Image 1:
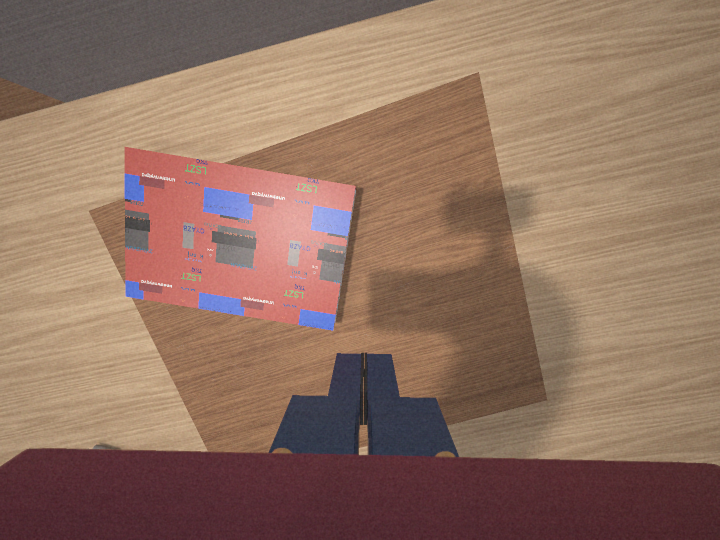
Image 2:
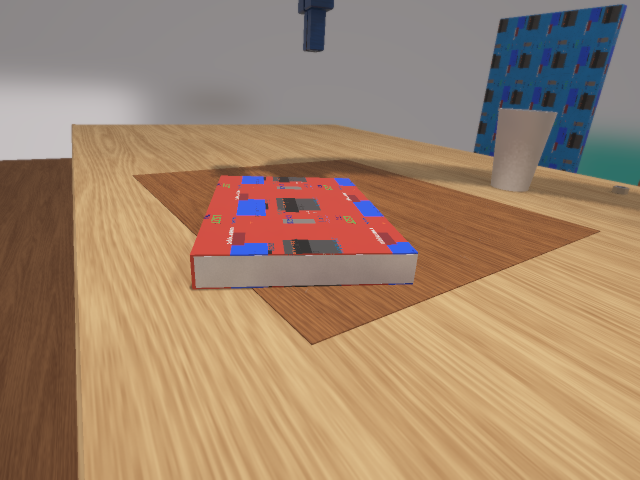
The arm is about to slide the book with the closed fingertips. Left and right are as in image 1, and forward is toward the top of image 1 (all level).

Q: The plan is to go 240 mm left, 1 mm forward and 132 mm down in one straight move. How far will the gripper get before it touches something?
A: About 261 mm
